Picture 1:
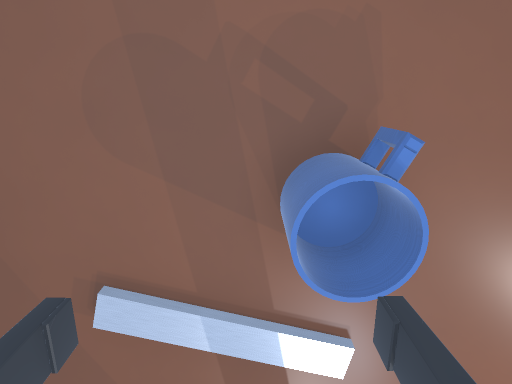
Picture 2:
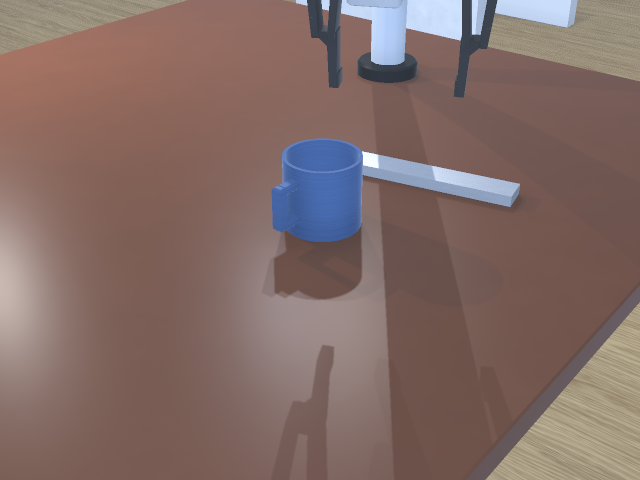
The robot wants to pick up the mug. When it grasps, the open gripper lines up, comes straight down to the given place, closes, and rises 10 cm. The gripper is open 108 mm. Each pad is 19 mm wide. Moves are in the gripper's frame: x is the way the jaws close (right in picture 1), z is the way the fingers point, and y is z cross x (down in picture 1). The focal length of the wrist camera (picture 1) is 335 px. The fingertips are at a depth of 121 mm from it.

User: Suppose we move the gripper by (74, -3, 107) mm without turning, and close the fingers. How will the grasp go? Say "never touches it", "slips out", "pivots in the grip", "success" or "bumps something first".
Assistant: success

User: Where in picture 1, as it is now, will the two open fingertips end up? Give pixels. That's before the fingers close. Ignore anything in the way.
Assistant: (267, 214) and (428, 213)

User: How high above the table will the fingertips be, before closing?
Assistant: 48 mm
